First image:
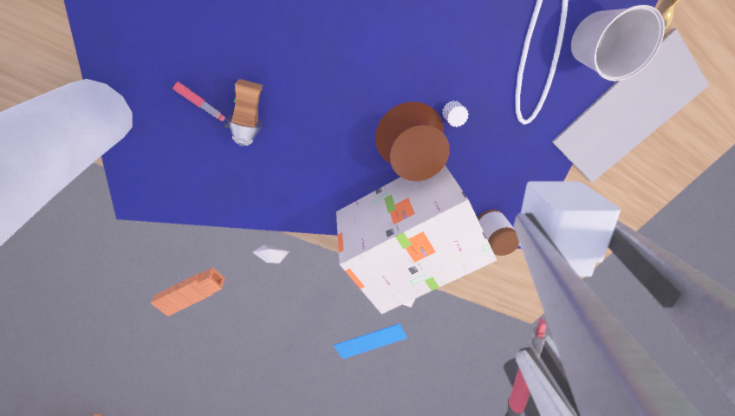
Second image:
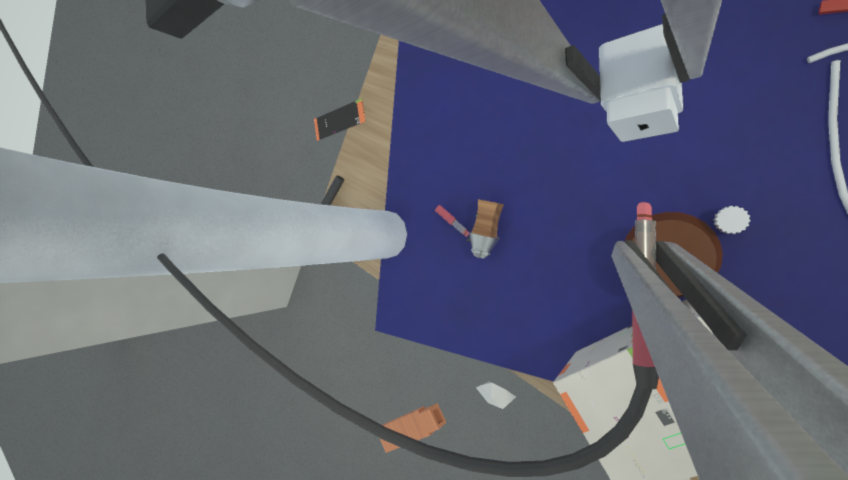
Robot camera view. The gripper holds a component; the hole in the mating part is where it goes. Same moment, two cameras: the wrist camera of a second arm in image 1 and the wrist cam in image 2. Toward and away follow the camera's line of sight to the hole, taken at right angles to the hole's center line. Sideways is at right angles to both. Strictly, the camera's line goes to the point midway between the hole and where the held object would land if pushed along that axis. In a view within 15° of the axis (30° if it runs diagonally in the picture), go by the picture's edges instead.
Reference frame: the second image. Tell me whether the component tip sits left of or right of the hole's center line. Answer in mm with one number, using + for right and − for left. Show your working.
Leading end at [645, 203], hole at [643, 126]
Gap along the axis ≈ 24.4 mm
Pushed straight in, it lands at [641, 122]
Its miss has a component of 2.2 px left
Scale that way ≈ 3.84 px/mm
Offset = 2.2 / 3.84 = 0.6 mm
Answer: -0.6
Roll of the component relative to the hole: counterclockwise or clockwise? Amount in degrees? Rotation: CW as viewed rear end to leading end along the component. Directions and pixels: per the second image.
21 deg counterclockwise
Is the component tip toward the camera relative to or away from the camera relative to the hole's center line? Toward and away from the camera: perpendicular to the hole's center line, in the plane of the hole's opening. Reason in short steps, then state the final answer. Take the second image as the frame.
The second image: leading end at [645, 203], hole at [643, 126]
The first image: leading end at [543, 321], hole at [552, 258]
Let g be the gap along the axis, d the offset away from the second image's camera, and s the offset to the right in the second image
s ≈ -0.6 mm
In the second image it looks 21.4 mm out along the axis: 0.94 g + 0.34 d = 21.4
In the first image it looks 23.0 mm out along the axis: 0.87 g - 0.38 d - 0.32 s = 23.0
Solving: g = 24.3 mm, d = -4.3 mm
Answer: Toward
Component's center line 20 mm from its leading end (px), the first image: [530, 361]
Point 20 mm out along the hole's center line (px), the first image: [540, 303]
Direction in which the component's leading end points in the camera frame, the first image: [0.04, -0.90, -0.43]
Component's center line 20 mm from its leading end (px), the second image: [645, 273]
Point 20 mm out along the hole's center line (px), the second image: [646, 191]
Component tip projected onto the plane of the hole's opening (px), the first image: [559, 266]
